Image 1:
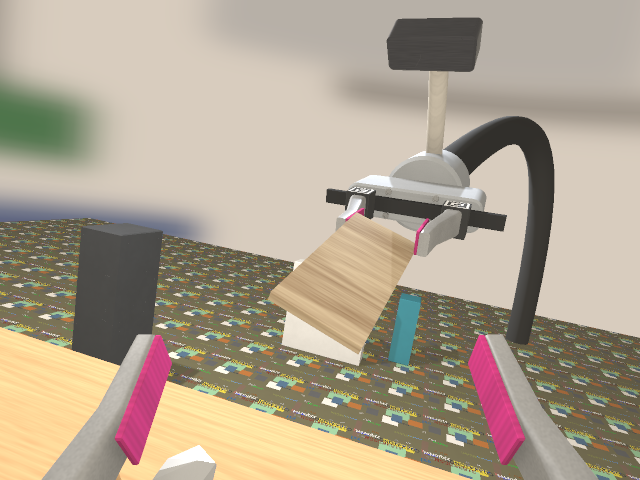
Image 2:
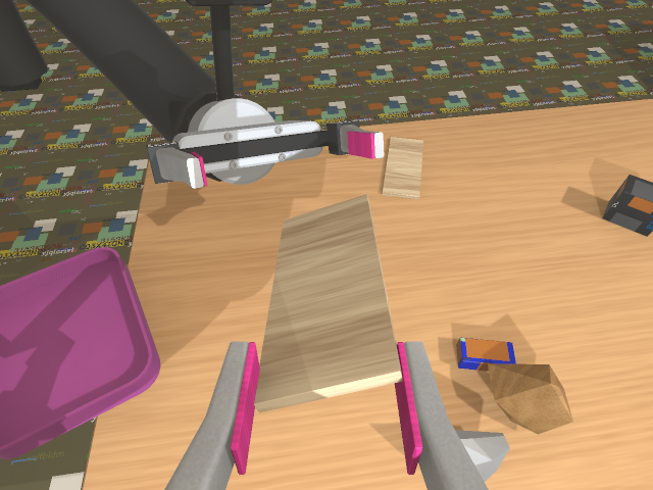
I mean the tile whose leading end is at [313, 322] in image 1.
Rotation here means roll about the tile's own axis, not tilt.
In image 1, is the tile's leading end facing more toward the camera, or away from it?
Toward
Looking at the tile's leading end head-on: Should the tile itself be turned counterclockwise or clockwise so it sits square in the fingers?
Counterclockwise
